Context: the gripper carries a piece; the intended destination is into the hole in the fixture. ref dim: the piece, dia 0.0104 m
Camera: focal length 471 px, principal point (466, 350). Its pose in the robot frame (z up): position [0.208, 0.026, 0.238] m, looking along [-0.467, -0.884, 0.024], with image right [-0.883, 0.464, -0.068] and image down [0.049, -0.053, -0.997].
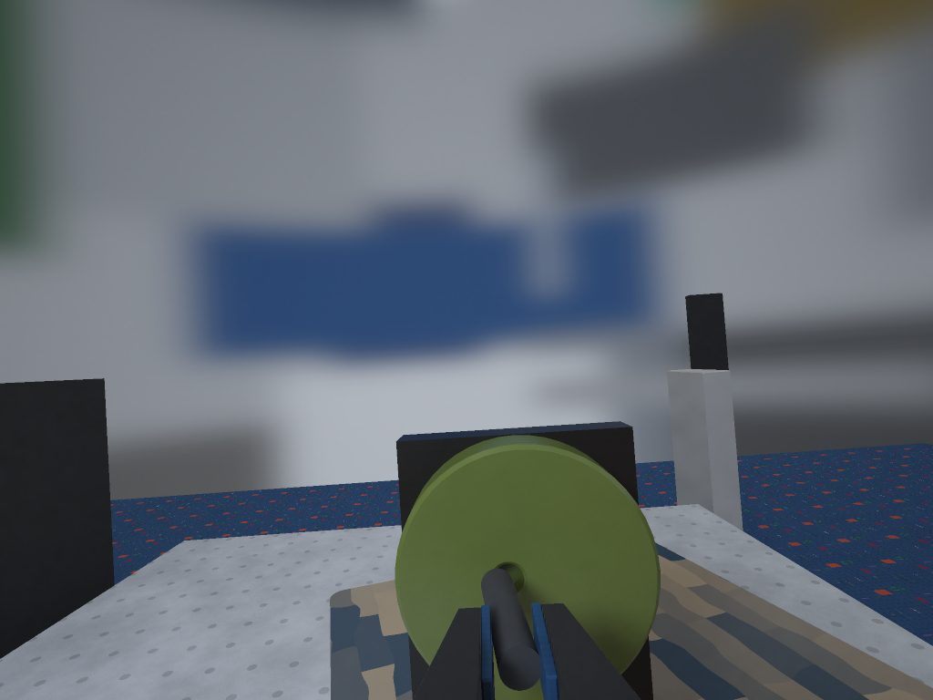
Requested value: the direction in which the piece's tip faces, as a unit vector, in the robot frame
[-0.40, -0.91, 0.00]
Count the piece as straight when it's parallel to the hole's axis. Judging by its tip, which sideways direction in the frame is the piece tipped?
Left
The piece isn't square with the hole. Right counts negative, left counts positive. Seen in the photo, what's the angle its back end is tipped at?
-6°
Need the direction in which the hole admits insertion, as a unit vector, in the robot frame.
[-0.50, -0.87, 0.00]
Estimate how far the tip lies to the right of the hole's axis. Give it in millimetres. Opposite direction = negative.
-4.1
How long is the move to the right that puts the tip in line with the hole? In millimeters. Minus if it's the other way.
4.1
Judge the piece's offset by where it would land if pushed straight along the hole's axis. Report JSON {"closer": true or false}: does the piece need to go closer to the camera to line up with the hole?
{"closer": false}
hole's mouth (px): (509, 580)
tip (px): (496, 584)
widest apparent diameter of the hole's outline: 32 px
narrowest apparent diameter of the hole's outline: 31 px
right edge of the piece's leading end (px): (512, 582)
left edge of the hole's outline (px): (493, 582)
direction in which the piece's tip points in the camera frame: [-0.07, 0.03, 1.00]
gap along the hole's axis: 8.7 mm
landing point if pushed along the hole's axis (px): (496, 572)
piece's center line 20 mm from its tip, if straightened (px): (499, 618)
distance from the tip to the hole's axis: 5.2 mm
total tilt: 6 degrees
